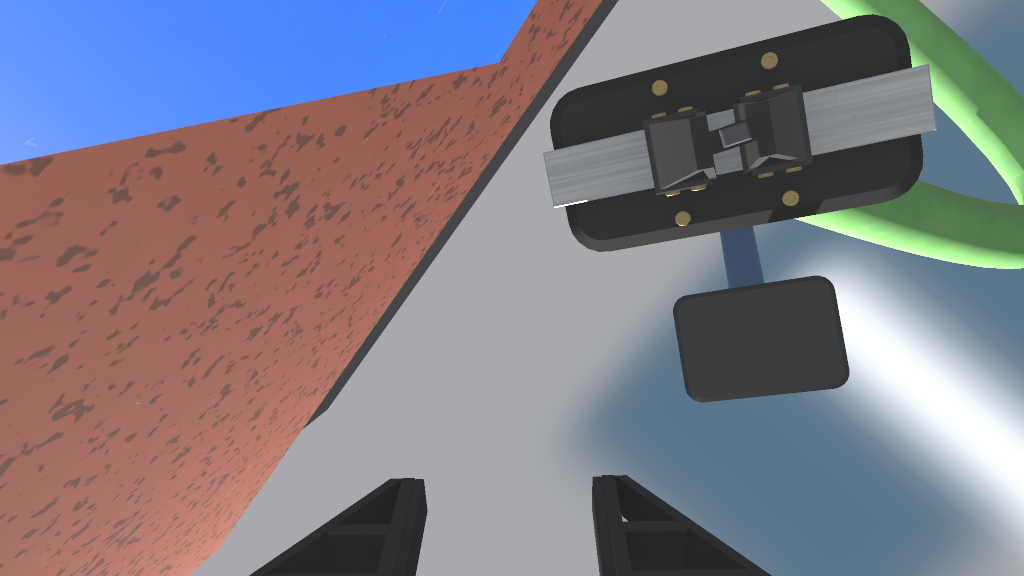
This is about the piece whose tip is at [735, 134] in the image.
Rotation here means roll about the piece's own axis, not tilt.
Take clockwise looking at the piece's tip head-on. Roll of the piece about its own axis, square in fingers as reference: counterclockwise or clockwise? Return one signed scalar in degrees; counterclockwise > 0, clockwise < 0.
6.8
